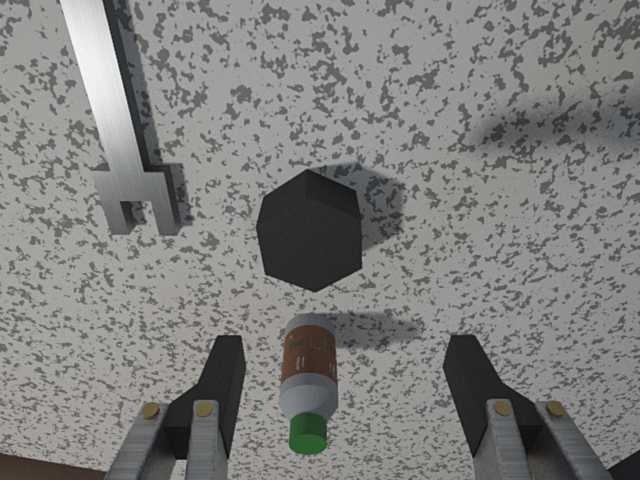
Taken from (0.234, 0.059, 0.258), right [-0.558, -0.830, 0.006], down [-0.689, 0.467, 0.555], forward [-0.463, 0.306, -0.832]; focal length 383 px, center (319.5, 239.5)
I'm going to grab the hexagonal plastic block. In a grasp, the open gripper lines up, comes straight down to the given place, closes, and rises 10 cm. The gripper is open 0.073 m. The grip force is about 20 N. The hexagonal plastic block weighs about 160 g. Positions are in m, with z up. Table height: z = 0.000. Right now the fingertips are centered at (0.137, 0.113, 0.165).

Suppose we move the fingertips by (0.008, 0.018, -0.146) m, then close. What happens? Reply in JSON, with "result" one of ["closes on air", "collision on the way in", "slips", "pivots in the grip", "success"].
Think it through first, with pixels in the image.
Open fingertips: (250, 185) and (357, 185)
Their height above the table: 0.019 m
Way in: clear.
The fingers overlap it by 0.024 m from their tips.
They meet a corner or a slope.
That's too steep for friction to hold.
Answer: {"result": "slips"}

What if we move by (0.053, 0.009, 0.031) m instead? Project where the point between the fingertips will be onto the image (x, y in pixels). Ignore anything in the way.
(201, 348)

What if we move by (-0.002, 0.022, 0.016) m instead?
(295, 416)

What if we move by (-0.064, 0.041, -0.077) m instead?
(335, 335)

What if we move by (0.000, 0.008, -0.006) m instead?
(327, 347)
